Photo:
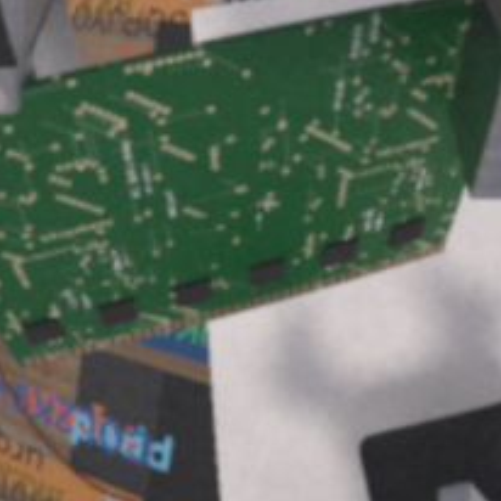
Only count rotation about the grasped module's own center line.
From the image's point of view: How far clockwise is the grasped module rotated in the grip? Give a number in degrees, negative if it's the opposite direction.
-18
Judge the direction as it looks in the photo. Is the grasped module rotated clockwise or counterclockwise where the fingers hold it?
counterclockwise
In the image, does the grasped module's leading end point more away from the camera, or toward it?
away
